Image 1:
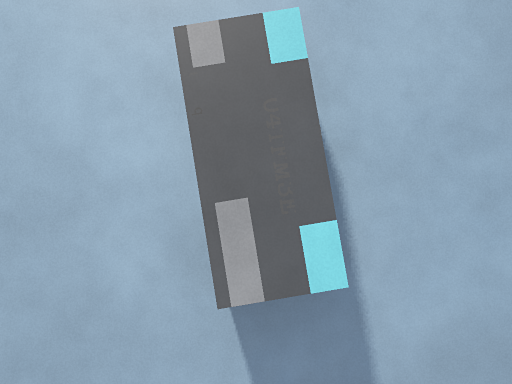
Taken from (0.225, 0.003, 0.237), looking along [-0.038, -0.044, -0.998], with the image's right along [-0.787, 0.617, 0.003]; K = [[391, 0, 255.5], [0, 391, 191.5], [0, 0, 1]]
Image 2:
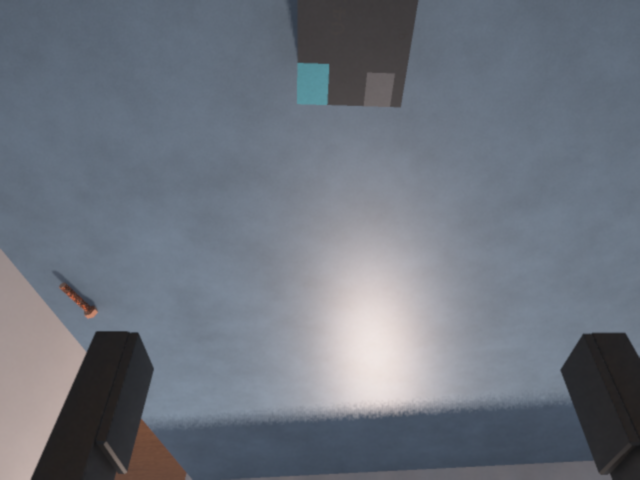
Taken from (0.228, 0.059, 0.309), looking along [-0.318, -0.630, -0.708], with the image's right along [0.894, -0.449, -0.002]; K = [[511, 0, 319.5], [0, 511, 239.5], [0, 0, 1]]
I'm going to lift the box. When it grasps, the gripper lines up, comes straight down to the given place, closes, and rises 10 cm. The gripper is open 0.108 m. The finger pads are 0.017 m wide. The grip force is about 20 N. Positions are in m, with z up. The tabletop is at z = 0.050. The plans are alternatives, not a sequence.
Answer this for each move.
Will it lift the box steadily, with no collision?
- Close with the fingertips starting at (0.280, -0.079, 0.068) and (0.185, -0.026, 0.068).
No
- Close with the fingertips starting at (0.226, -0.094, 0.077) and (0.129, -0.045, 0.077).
No
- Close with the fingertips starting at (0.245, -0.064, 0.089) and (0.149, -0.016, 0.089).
No
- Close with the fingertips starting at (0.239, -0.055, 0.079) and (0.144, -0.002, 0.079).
Yes
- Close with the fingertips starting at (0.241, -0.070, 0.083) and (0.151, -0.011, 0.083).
Yes
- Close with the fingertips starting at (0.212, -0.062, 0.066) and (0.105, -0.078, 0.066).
No
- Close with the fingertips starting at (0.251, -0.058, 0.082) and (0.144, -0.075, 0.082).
No
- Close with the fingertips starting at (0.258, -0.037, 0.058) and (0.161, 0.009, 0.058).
Yes
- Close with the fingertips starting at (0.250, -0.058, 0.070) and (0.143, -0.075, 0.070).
No
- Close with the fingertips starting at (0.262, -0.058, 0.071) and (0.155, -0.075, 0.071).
No
